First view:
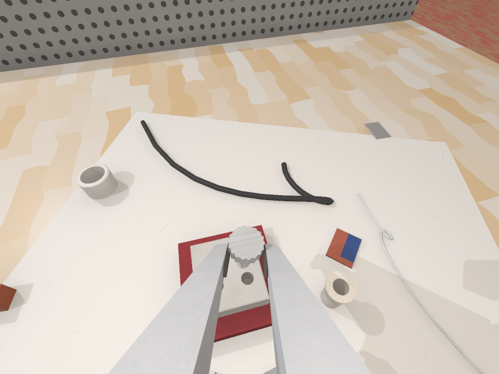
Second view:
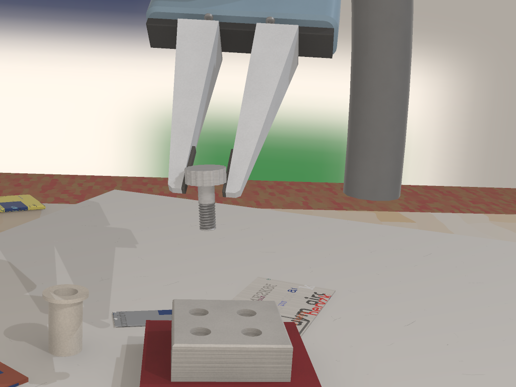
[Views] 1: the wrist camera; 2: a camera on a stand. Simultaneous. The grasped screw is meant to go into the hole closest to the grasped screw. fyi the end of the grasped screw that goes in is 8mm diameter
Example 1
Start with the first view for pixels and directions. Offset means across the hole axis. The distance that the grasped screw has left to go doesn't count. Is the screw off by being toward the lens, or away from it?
Toward the lens, 3 mm.
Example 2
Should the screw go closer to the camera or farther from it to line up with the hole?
Farther
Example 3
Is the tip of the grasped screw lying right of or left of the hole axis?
left
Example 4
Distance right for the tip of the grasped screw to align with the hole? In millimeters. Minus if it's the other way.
2
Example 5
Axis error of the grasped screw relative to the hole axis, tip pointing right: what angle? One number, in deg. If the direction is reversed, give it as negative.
-5
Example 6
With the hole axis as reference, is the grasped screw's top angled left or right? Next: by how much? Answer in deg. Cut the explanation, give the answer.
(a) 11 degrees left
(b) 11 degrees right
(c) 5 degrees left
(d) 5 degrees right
d
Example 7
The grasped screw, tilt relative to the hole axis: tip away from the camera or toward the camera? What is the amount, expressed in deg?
1 degree away
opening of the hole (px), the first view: [247, 278]
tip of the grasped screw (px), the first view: [243, 262]
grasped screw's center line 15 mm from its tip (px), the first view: [244, 252]
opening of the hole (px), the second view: [198, 312]
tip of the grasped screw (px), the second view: [207, 229]
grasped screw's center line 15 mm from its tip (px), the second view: [206, 197]
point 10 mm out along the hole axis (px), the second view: [199, 292]
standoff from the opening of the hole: 40 mm
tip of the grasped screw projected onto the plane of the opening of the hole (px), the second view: [203, 310]
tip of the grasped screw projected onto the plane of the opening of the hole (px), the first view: [244, 282]
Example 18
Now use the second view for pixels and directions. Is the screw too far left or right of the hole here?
right
